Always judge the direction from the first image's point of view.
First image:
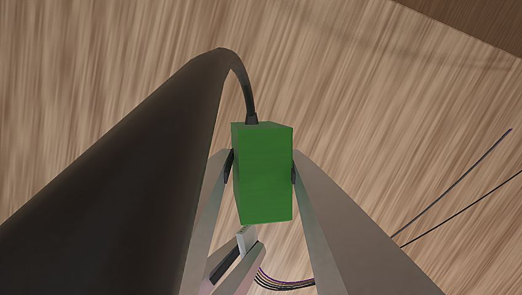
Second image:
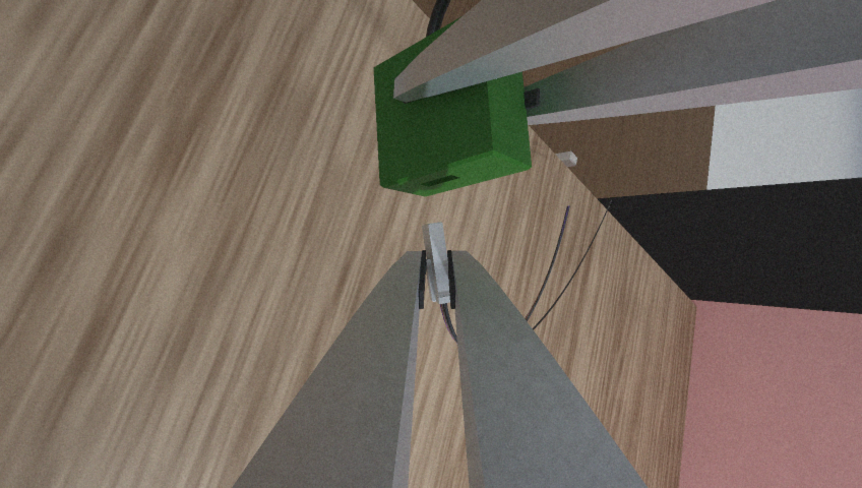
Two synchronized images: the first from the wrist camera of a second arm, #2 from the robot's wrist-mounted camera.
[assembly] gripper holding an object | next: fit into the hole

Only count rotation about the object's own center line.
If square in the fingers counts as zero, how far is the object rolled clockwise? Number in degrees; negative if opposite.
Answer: -11
